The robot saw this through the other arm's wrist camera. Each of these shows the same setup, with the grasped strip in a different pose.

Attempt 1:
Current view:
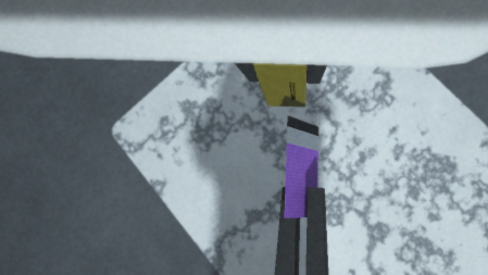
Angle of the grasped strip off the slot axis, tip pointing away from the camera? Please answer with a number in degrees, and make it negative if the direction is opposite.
0.0
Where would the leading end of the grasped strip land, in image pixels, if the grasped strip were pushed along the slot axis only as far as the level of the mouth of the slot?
(304, 95)

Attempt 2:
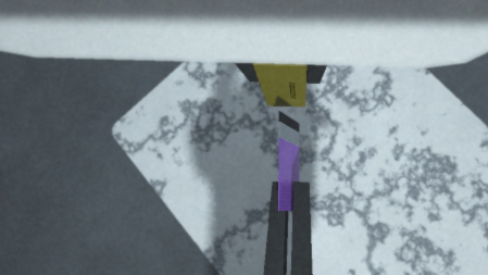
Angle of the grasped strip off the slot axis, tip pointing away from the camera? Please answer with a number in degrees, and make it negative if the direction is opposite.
1.0
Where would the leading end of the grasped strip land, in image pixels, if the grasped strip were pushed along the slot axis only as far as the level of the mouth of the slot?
(290, 98)

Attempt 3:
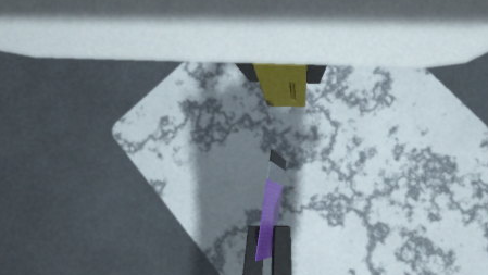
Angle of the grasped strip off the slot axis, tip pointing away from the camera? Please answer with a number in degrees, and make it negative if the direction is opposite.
1.7
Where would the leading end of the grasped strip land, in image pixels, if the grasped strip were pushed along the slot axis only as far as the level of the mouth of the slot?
(281, 91)

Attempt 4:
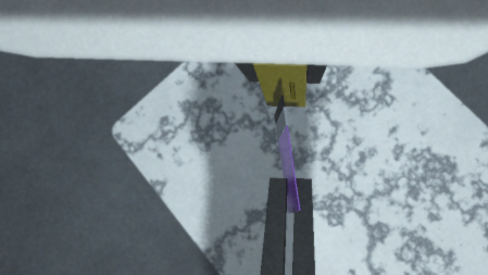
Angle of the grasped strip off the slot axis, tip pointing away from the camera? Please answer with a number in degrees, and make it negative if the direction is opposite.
2.4
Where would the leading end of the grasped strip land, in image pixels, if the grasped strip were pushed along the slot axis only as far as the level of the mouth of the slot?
(279, 81)

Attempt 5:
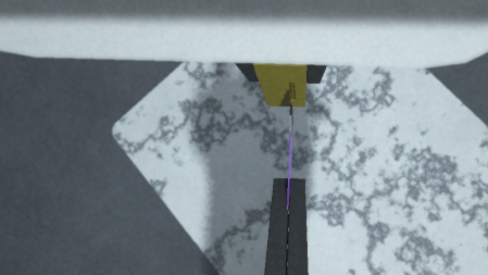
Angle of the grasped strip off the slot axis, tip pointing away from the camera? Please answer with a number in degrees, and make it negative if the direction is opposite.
0.0
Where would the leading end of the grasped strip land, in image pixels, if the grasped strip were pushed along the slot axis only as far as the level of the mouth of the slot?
(292, 92)

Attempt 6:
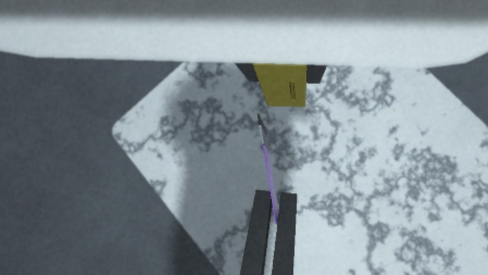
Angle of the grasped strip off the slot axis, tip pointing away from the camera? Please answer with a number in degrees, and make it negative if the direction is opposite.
1.5
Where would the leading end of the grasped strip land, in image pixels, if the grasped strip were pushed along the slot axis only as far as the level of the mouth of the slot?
(263, 86)

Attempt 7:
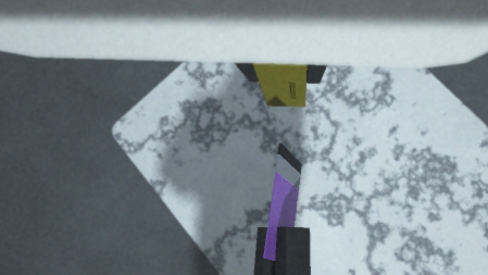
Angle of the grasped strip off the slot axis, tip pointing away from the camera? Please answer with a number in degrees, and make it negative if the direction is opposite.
11.6
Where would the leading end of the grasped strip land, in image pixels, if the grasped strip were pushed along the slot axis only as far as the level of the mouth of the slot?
(293, 88)
